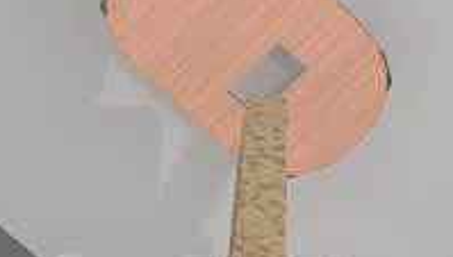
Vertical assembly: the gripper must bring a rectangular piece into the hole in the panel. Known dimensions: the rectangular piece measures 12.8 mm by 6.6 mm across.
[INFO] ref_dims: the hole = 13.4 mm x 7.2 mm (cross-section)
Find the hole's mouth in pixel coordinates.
(267, 80)
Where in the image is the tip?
(262, 130)
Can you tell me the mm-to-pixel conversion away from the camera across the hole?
5.2
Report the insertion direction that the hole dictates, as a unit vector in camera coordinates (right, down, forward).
[-0.02, -0.36, 0.93]
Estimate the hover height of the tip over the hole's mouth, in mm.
23.0
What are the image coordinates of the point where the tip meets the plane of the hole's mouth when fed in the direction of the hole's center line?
(262, 87)
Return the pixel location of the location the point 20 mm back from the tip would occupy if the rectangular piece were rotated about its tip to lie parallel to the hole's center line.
(262, 175)
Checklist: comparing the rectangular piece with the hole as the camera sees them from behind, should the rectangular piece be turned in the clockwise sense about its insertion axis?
Yes
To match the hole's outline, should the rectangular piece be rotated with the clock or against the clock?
with
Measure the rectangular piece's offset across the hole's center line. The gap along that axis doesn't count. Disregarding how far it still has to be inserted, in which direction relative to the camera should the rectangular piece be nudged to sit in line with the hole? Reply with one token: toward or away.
toward
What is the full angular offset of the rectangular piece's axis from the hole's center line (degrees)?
1
